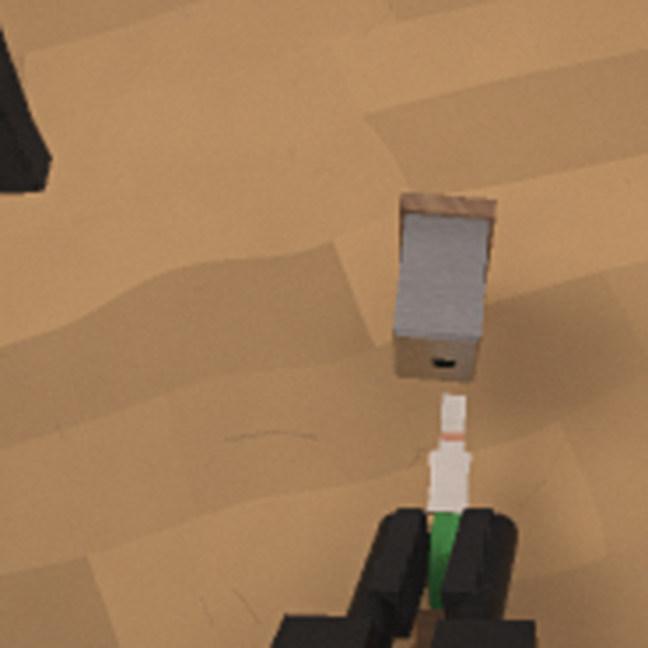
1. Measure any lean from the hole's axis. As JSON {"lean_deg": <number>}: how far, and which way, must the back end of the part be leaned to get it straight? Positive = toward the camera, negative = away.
{"lean_deg": 10}
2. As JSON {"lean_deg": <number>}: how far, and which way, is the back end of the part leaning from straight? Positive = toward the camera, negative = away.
{"lean_deg": -10}
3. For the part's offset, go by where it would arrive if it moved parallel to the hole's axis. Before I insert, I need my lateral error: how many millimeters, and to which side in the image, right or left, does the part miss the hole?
4 mm, right
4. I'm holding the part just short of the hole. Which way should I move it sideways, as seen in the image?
Left.
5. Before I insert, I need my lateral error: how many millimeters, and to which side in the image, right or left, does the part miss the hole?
4 mm, right
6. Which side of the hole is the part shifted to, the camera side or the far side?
The far side, 11 mm.
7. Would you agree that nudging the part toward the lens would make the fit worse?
No
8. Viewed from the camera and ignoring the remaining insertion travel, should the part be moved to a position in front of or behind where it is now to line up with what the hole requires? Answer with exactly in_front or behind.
in_front
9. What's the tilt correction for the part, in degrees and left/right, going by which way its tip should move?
2° right
